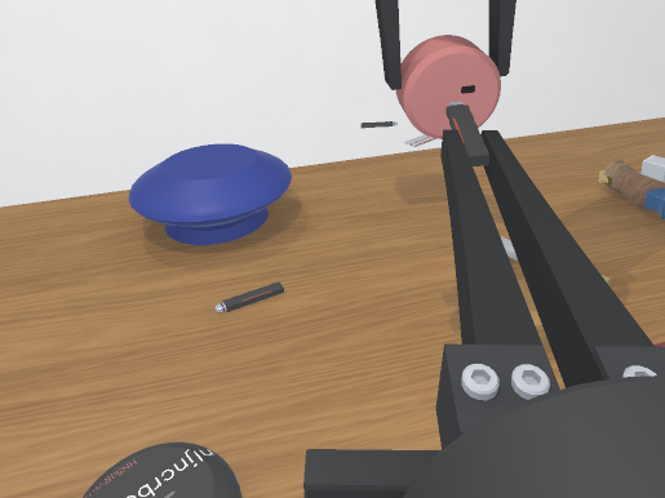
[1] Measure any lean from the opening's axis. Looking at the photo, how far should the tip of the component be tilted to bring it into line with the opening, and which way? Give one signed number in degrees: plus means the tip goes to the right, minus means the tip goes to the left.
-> -9°
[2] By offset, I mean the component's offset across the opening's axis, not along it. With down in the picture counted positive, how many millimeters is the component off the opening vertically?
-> 0.9 mm
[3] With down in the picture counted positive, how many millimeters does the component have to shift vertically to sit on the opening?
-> -0.9 mm
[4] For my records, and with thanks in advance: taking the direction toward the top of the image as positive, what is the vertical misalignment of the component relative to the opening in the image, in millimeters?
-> -0.9 mm
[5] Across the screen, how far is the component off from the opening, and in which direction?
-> 8.6 mm to the left
